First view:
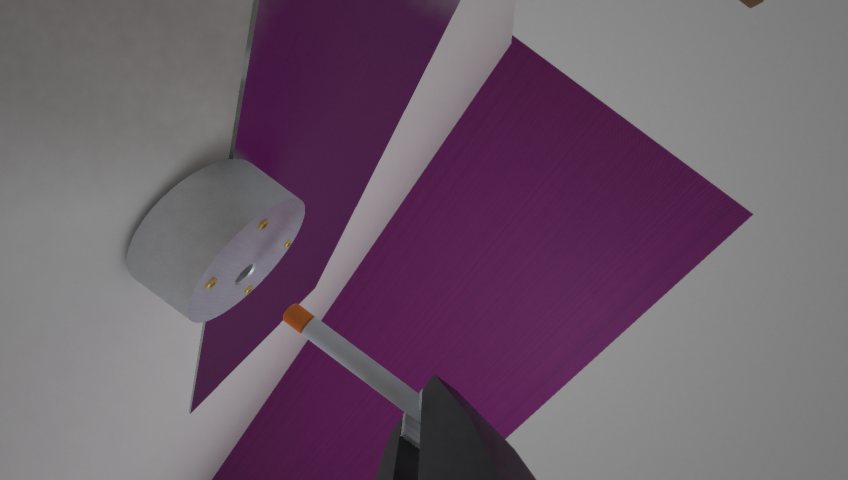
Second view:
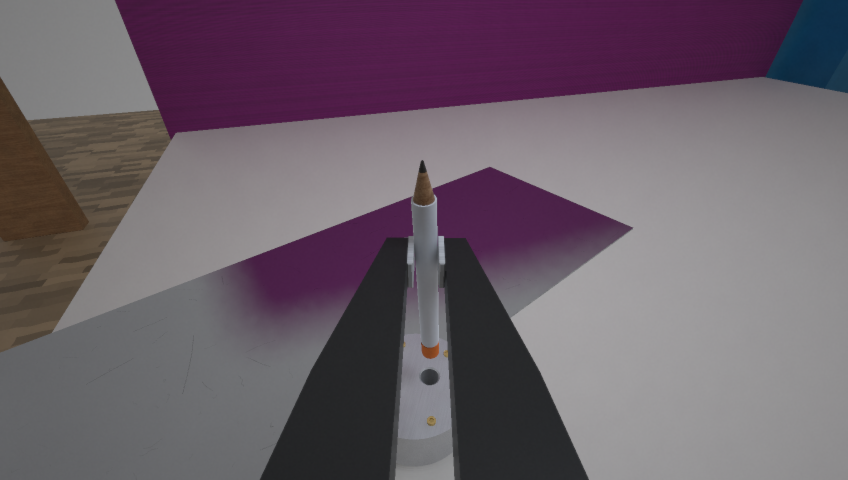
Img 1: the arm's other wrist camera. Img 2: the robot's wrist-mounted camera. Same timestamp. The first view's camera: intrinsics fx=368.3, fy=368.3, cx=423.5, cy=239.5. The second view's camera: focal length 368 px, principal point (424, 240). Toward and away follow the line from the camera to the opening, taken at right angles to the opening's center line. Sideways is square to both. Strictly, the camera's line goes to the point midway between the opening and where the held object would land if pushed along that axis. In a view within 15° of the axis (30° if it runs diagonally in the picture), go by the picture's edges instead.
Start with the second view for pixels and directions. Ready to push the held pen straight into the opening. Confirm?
Not yet. Swing the held pen's back end 6° further from the camera, pivoting on its leading end. Move the held pen 3.8 mm further from the camera. Then push it straight in.
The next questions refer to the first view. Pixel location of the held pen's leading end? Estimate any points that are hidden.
(288, 310)
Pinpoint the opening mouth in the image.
(245, 274)
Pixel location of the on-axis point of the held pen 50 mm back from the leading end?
(379, 378)
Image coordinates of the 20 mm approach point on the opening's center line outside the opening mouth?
(280, 300)
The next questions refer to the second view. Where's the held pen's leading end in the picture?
(430, 352)
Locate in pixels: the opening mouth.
(429, 375)
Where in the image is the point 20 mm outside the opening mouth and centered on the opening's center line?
(429, 353)
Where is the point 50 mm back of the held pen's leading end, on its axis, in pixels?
(427, 289)
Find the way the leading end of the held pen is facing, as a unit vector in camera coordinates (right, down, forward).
[0.04, 0.75, 0.66]
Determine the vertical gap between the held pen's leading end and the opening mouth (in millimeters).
26.5 mm
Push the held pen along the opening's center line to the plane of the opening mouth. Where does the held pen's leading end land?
(429, 381)
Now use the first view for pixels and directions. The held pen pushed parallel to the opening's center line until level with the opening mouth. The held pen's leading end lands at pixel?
(241, 275)
